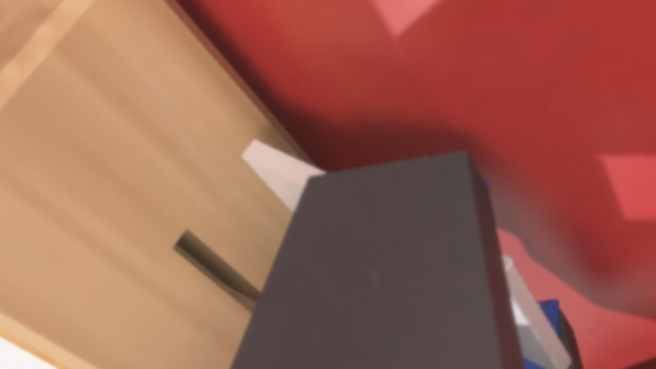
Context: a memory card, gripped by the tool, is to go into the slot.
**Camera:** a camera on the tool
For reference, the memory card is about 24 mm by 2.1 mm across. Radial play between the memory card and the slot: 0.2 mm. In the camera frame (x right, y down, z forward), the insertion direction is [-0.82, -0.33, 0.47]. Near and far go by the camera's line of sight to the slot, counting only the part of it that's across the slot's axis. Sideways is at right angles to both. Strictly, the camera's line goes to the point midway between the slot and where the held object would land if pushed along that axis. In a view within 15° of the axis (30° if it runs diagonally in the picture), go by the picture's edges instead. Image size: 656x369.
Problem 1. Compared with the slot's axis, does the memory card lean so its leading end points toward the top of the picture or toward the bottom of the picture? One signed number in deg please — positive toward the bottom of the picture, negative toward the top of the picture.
-0.8
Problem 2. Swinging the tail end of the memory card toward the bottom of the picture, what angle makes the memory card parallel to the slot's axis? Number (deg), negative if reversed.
-0.8
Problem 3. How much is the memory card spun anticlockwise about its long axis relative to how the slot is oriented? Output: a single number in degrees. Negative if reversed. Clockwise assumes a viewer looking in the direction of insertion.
-0.4
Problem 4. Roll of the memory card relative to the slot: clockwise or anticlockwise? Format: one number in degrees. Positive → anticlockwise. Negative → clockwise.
-0.4
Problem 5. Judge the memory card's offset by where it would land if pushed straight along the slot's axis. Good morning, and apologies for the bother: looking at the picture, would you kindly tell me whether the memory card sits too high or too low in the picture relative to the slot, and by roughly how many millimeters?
Too high, by 10.9 mm
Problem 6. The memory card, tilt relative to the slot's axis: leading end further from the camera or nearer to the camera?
nearer
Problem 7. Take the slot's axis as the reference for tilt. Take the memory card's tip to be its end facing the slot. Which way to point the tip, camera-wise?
Away from the camera.
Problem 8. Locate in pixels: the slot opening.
[241, 290]
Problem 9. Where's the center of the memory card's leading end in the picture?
[298, 205]
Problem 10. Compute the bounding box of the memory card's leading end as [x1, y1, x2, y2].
[239, 138, 347, 262]
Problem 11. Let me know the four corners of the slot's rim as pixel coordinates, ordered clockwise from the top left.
[186, 228], [298, 324], [286, 342], [171, 248]
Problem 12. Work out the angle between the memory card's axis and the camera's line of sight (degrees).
52.0
